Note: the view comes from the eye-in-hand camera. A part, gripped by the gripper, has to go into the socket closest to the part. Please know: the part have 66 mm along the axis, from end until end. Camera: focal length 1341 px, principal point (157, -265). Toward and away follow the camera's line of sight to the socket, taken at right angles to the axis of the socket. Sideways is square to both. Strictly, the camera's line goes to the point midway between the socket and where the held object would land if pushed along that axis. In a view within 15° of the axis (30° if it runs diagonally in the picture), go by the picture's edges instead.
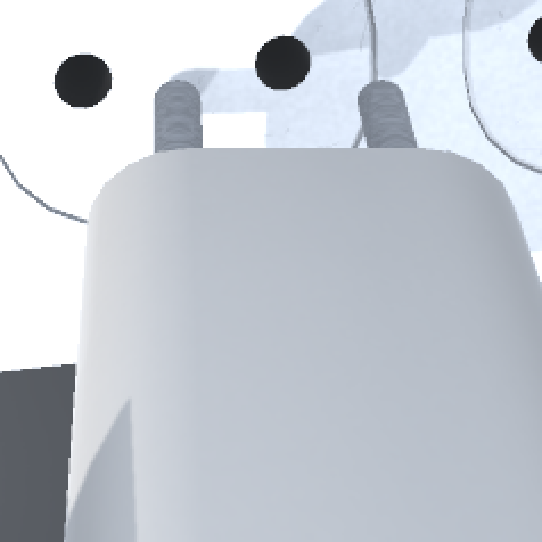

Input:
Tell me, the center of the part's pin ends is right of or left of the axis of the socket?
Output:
Right
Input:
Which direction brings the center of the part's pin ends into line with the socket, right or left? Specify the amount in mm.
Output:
Left, 7.3 mm
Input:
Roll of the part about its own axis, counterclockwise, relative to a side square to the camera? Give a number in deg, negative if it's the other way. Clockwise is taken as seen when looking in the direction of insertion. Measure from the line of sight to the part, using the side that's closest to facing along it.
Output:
-8
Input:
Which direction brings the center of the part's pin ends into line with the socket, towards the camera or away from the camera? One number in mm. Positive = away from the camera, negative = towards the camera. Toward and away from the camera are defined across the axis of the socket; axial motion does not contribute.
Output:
-5.2
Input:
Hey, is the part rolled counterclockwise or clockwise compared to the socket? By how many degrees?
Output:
Clockwise, 2°
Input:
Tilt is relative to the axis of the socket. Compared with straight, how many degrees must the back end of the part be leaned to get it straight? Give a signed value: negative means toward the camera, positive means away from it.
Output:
-10°
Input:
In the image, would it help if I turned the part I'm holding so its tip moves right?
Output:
No
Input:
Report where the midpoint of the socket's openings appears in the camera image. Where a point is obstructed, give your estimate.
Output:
(184, 71)
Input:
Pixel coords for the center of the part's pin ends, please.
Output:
(278, 96)
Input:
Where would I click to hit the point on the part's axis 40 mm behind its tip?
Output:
(328, 472)
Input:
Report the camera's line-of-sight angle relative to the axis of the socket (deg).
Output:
24°
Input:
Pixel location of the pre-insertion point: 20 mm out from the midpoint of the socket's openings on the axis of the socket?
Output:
(218, 170)
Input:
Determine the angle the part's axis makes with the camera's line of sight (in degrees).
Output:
37°
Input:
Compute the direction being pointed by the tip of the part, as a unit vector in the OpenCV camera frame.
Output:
[0.00, -0.37, 0.93]
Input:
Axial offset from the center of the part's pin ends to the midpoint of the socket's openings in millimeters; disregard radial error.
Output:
1.7 mm
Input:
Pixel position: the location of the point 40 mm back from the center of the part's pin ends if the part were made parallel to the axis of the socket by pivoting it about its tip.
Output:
(405, 350)
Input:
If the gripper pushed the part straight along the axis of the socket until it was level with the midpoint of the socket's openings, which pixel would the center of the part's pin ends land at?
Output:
(274, 88)
